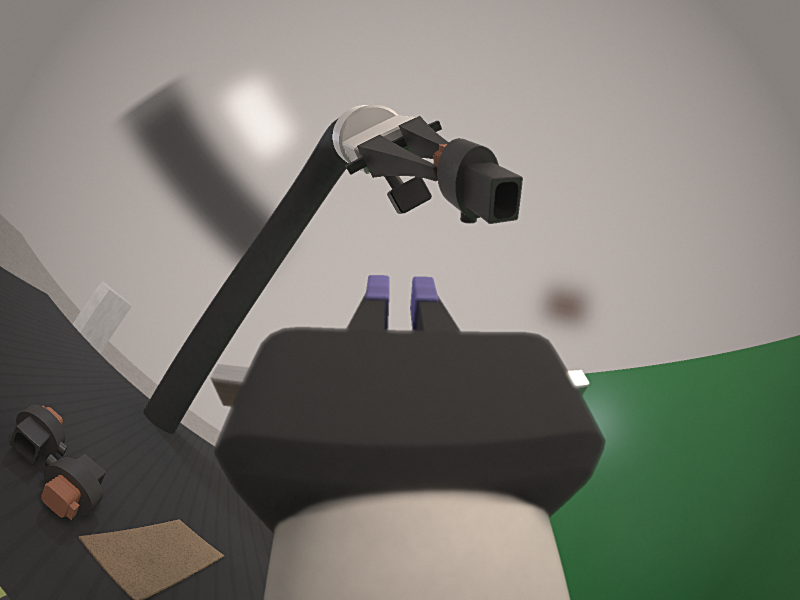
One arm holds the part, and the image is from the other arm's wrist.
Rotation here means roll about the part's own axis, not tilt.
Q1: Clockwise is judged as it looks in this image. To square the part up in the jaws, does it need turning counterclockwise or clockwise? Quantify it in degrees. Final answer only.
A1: 19° counterclockwise
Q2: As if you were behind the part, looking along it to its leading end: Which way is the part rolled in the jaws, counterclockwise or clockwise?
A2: Counterclockwise
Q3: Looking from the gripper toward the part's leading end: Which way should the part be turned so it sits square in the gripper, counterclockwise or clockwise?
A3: Clockwise
